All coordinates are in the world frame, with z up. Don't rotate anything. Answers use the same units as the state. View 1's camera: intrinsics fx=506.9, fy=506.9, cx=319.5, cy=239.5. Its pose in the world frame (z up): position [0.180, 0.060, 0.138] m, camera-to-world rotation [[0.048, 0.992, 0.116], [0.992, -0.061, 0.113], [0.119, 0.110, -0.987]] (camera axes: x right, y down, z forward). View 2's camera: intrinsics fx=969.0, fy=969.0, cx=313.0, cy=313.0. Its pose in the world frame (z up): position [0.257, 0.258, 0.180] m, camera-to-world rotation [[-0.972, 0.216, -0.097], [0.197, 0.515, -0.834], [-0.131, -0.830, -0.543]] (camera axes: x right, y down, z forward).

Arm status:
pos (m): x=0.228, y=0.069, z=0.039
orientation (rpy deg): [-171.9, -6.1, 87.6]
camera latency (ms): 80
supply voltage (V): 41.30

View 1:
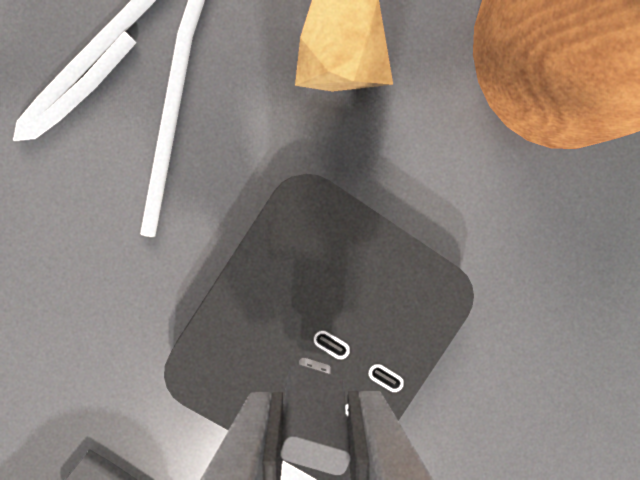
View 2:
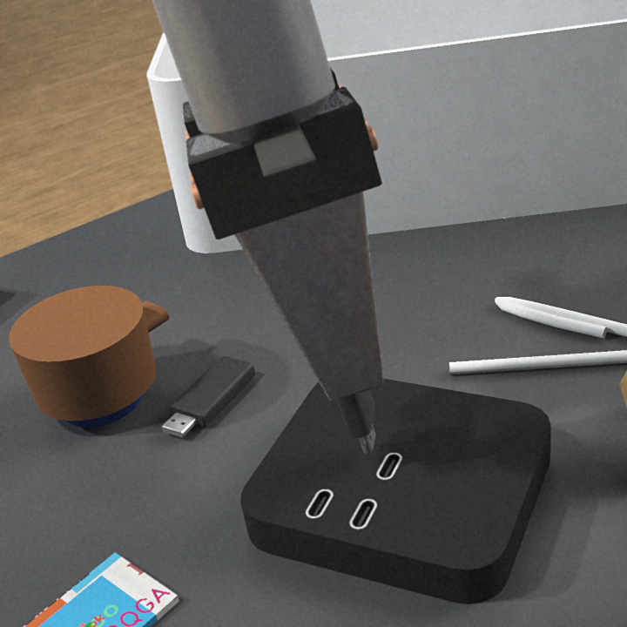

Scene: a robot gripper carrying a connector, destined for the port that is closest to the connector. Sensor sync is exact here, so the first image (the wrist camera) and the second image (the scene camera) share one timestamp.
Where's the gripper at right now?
x=0.228, y=0.069, z=0.039
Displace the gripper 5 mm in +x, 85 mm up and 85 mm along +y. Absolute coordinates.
x=0.233, y=0.154, z=0.124
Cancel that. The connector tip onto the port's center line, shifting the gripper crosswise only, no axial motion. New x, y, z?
x=0.225, y=0.074, z=0.039
